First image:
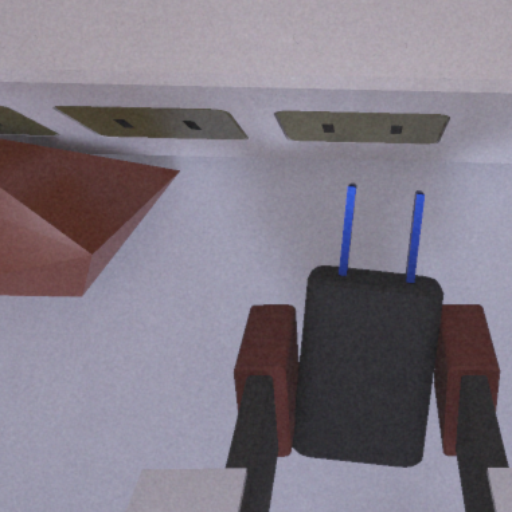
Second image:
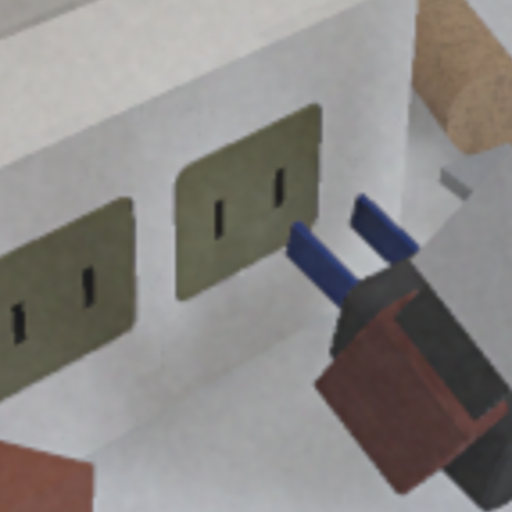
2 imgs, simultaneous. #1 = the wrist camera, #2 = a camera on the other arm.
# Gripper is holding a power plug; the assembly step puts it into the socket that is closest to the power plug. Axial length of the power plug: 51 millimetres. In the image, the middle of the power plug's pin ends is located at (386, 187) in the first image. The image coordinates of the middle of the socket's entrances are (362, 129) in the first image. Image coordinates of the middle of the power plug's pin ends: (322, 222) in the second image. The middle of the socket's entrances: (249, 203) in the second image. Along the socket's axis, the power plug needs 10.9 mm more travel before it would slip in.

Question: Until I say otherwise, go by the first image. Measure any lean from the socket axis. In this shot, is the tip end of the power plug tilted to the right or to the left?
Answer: It's tilted to the right.
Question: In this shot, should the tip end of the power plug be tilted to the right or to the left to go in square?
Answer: It should be tilted to the left.
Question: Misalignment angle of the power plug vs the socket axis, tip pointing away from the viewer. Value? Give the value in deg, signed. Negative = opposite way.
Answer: -12.3
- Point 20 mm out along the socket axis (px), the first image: (359, 235)
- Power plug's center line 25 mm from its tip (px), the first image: (371, 317)
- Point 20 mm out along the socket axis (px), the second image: (345, 258)
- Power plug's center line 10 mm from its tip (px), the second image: (365, 263)
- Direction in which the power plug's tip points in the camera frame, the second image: [-0.61, -0.66, 0.45]
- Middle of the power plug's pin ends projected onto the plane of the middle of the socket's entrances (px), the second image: (271, 193)
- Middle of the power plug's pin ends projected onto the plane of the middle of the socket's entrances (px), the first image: (387, 130)
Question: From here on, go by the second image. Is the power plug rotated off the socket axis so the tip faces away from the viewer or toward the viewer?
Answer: Toward
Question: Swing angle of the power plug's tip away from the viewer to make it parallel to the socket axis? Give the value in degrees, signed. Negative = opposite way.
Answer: 4.7
